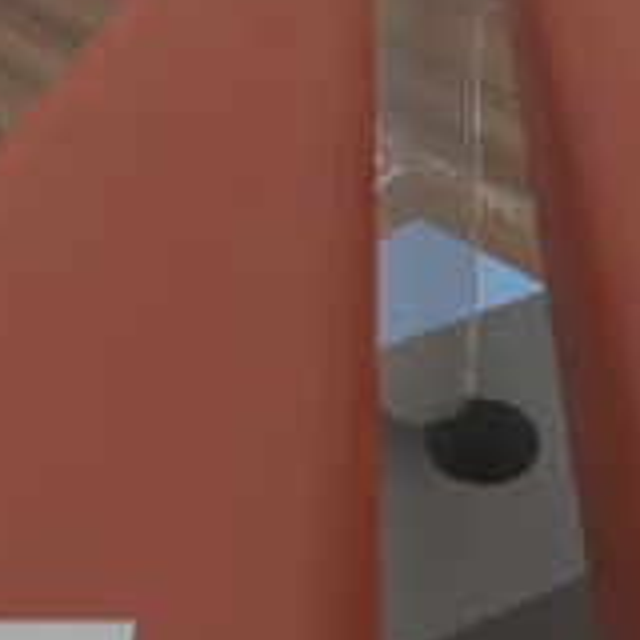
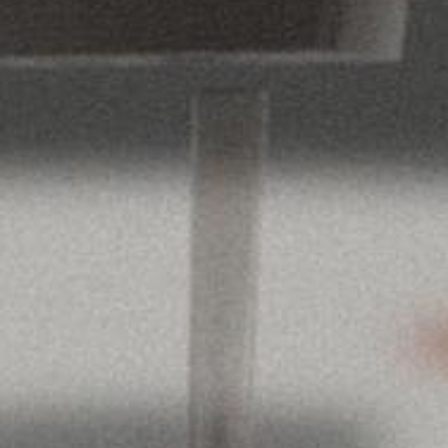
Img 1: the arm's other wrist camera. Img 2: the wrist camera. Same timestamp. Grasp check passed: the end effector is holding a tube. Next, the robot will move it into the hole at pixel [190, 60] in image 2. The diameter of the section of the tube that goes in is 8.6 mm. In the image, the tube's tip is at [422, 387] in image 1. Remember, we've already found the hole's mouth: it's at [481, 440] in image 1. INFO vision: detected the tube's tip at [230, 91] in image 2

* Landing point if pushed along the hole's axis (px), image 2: [231, 60]
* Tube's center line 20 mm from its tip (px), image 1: [424, 190]
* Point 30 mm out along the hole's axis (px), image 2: [184, 325]
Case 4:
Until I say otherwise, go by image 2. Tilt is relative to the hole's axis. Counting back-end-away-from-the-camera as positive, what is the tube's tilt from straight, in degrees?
-4 degrees
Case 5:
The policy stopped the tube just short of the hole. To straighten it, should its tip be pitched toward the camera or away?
Its tip should be pitched toward the camera.
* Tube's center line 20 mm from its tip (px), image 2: [224, 268]
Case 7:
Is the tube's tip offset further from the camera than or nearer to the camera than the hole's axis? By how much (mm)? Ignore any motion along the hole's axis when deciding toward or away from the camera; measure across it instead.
3 mm further
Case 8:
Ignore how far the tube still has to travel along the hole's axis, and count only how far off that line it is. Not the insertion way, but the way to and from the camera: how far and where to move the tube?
3 mm closer to the camera
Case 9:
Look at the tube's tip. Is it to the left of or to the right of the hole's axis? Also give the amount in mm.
5 mm right
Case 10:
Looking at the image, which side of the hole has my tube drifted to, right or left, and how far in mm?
Right, 5 mm
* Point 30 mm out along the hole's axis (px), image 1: [486, 120]
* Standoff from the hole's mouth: 3 mm
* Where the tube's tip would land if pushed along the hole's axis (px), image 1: [422, 419]
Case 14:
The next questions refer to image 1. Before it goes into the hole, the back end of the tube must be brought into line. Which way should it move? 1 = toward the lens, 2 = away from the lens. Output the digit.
2
